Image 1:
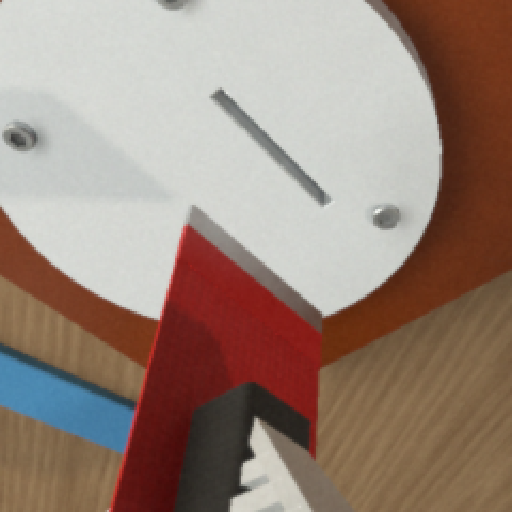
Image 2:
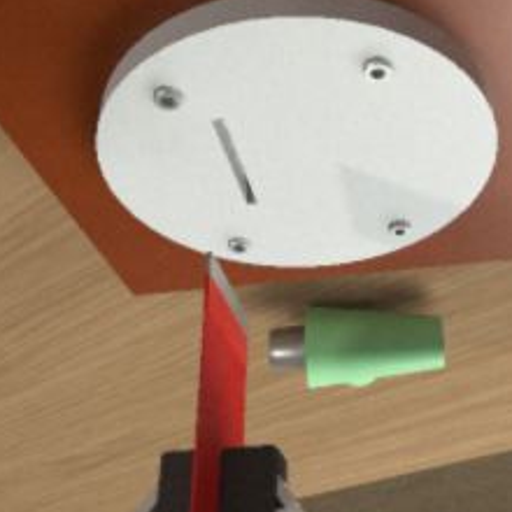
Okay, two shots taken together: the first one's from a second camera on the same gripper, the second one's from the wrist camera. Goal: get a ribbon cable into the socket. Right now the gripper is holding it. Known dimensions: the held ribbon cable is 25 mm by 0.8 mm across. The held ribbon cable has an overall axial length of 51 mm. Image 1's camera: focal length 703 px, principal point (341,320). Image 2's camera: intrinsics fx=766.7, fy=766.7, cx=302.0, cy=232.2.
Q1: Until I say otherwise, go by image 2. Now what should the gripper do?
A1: It's lined up and straight, so push it straight in.
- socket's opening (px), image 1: (275,152)
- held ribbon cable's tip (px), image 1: (260,263)
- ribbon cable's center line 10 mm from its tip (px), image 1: (253,317)
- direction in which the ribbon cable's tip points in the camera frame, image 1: [0.01, -0.72, 0.69]
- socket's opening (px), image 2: (235,165)
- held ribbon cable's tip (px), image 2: (229,288)
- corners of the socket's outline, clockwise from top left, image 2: (211,121), (222,119), (256,203), (246,204)
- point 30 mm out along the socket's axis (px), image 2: (228,305)
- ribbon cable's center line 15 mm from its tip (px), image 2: (225,369)
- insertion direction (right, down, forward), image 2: [-0.01, -0.84, 0.54]
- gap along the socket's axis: 26.8 mm
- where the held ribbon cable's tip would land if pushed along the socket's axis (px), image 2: (235,165)
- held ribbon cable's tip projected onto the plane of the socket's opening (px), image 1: (275,152)
